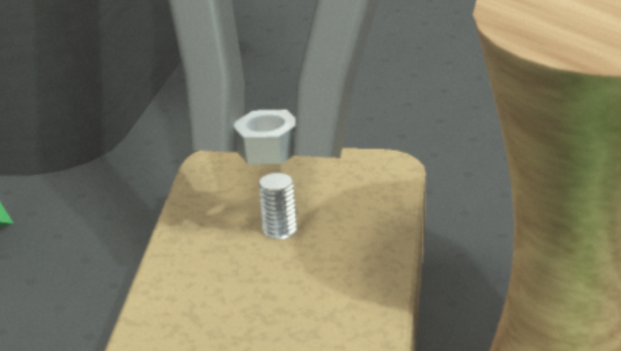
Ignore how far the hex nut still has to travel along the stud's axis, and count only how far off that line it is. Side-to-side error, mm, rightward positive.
-1 mm

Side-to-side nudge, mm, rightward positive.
1 mm

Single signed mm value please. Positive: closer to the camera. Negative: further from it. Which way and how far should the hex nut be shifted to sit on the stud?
-6

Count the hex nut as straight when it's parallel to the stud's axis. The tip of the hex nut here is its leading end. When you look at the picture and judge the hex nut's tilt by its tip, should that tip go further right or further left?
The tip should go further left.

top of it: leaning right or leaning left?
left
